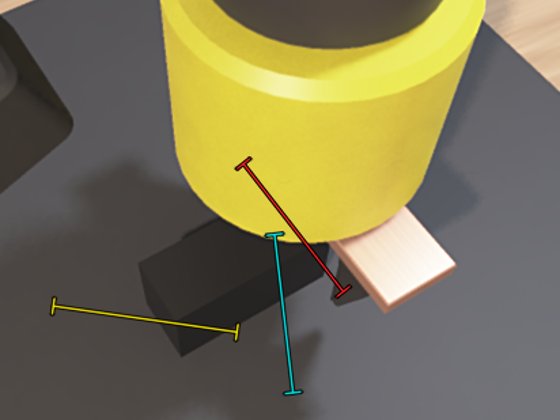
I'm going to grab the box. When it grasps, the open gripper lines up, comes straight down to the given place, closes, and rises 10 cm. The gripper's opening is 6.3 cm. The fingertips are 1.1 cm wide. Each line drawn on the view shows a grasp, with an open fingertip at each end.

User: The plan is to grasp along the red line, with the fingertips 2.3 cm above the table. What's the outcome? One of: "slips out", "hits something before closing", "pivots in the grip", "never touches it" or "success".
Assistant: success
